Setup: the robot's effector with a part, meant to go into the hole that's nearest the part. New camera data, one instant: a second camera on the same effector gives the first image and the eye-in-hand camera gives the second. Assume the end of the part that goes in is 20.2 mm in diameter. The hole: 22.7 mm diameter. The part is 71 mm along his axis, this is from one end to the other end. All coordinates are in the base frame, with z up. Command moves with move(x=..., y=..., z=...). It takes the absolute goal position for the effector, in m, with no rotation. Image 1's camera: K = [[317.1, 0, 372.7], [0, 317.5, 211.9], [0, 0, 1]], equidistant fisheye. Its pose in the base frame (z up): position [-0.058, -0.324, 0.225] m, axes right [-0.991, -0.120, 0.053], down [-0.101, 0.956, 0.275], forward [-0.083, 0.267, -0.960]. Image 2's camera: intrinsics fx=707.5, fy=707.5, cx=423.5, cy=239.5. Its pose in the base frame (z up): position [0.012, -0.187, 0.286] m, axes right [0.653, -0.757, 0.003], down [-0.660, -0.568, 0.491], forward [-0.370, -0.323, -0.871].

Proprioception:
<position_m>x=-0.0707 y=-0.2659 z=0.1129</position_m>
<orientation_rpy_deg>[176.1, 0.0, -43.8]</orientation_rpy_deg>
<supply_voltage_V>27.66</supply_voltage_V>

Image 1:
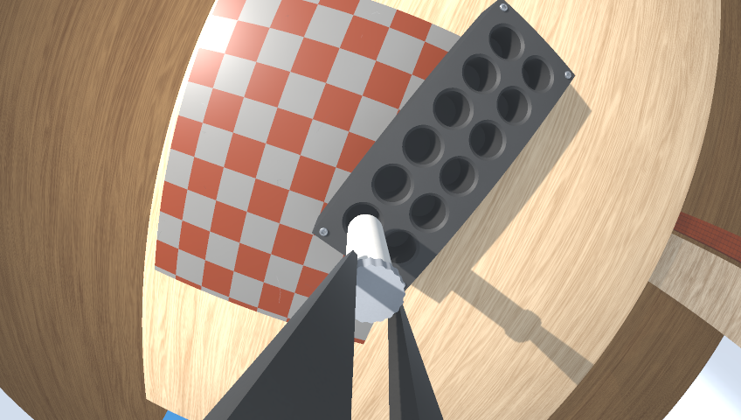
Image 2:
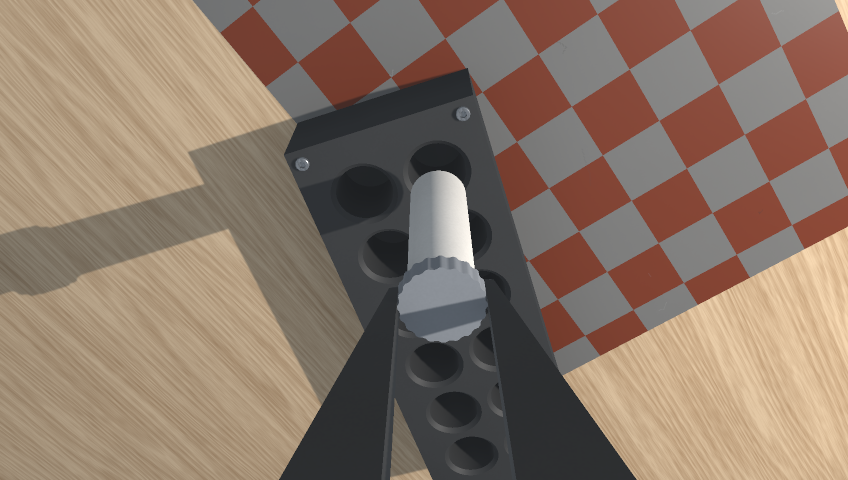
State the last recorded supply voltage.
27.66 V

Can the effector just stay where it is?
move(x=-0.0707, y=-0.2659, z=0.1129)

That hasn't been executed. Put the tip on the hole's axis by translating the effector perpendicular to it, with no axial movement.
move(x=-0.0699, y=-0.2652, z=0.1129)
